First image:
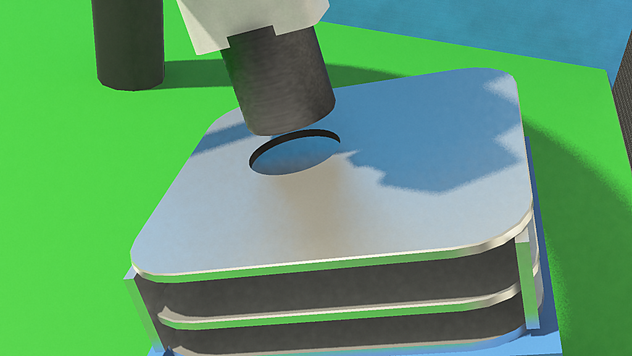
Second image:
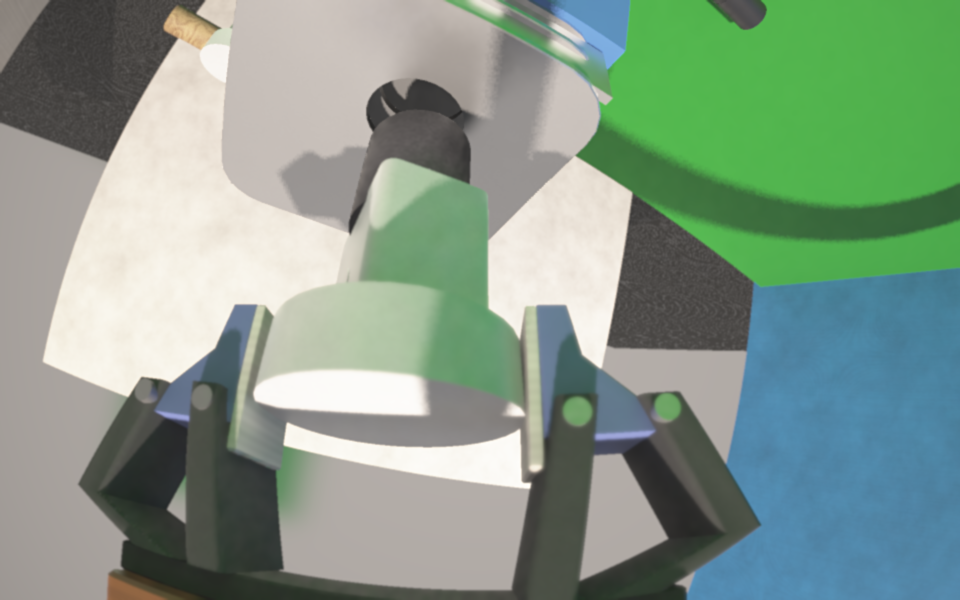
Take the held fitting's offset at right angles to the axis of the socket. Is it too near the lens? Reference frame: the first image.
No
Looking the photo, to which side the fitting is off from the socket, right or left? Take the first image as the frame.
Right
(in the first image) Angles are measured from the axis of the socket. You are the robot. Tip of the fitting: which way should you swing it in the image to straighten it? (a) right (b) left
b
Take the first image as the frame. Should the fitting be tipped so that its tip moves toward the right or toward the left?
Its tip should move toward the left.
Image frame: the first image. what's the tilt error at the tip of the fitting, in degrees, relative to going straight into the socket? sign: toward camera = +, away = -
+5°
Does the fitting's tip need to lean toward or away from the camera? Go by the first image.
It needs to lean away from the camera.
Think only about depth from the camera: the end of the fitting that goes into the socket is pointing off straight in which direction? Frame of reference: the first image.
Toward the camera
